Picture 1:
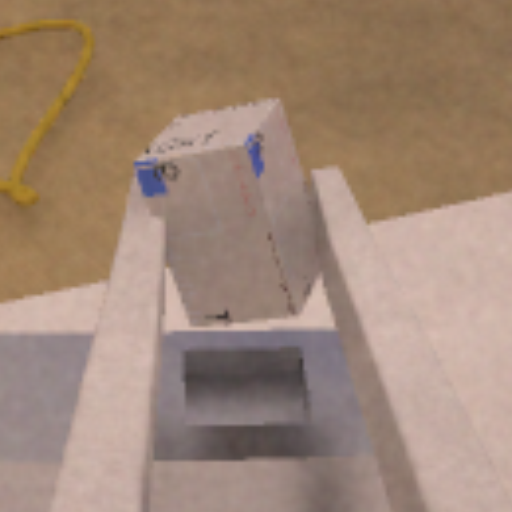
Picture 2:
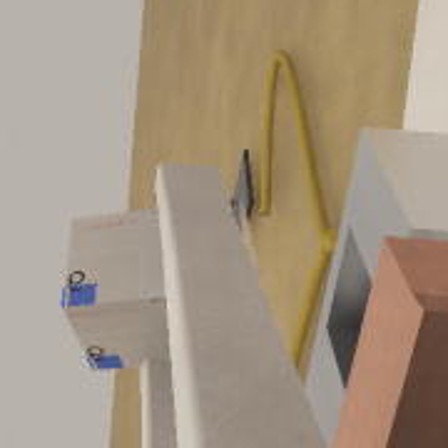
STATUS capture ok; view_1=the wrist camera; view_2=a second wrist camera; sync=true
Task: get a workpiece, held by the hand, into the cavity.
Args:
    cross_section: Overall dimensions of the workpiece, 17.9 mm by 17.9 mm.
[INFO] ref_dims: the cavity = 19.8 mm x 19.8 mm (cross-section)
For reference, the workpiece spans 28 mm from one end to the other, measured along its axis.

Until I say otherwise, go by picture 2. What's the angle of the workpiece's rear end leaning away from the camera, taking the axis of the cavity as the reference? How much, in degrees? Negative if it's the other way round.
+16.1

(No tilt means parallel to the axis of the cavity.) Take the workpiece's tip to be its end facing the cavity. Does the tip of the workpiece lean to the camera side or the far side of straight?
It leans to the camera side, by 16.1°.

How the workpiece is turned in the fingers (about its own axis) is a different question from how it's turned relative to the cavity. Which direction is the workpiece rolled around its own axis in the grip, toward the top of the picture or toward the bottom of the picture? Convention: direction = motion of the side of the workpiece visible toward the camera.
Down

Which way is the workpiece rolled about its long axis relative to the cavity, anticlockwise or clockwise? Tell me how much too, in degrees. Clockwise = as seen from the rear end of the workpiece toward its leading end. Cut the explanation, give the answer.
20.9 degrees clockwise

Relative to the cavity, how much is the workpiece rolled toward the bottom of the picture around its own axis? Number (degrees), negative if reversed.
+20.9

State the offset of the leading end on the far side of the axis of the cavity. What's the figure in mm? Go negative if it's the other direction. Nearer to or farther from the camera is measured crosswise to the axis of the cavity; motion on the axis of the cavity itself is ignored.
+2.3

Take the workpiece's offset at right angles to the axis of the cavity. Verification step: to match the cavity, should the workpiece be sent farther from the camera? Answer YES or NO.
NO

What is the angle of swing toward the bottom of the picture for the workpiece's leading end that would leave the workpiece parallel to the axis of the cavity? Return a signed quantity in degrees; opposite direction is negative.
+10.6

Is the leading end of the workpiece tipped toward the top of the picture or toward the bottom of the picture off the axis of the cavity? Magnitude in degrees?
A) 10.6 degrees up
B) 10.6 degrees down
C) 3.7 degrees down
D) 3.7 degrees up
A
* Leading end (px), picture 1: [261, 293]
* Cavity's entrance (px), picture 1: [245, 384]
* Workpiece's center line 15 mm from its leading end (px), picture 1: [233, 208]
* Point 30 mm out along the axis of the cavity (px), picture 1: [251, 224]
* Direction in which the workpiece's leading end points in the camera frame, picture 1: [0.32, 0.89, 0.33]
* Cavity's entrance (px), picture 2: [348, 310]
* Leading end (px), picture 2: [252, 276]
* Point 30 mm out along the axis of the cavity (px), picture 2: [156, 295]
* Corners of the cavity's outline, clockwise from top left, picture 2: [349, 224], [374, 291], [347, 400], [326, 327]
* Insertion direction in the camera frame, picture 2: [1.00, 0.08, 0.02]
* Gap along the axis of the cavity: 15.0 mm
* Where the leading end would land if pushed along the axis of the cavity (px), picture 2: [346, 284]
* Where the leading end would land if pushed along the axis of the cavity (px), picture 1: [258, 368]

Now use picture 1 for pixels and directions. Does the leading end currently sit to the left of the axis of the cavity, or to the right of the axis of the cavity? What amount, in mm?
1.9 mm right

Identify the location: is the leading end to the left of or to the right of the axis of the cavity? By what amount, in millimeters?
1.9 mm right
